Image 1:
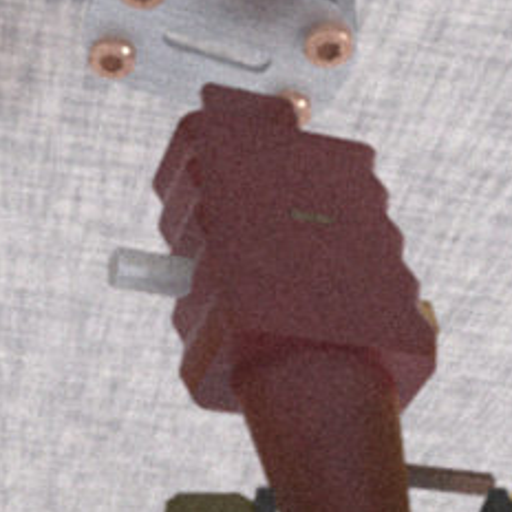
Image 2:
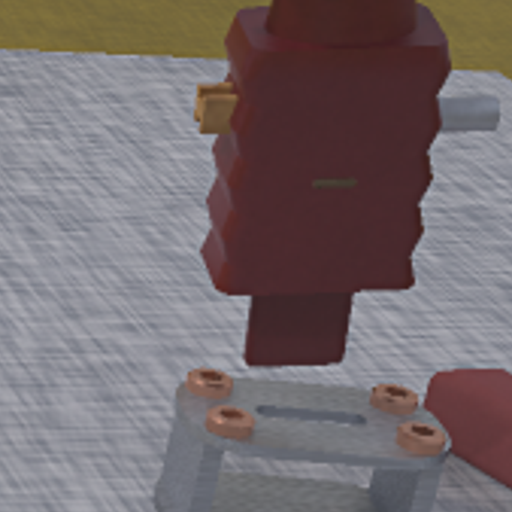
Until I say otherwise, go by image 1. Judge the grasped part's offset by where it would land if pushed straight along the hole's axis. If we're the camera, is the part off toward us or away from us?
away from us

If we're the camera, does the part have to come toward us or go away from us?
toward us

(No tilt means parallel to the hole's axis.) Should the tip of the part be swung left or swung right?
It should be swung right.

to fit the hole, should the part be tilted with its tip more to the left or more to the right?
right

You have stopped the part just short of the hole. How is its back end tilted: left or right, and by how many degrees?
Right, 9.8°

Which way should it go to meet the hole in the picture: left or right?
Left

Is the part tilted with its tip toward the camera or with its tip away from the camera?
It's tilted 4.9° with its tip away from the camera.
